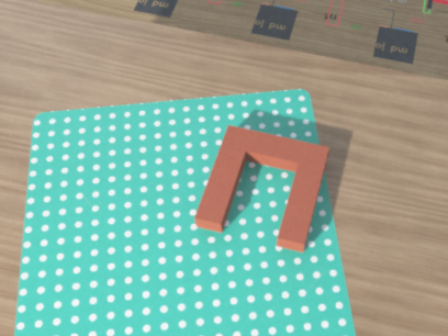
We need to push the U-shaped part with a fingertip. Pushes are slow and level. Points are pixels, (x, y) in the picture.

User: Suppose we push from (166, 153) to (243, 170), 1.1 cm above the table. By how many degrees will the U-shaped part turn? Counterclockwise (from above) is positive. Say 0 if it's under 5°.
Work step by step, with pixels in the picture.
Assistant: In the picture, it goes mostly right.
The center of mass is at (266, 179).
The push's line passes through the center of mass.
Pushing right, through the center of mass, slides it with almost no turn.
Answer: 0
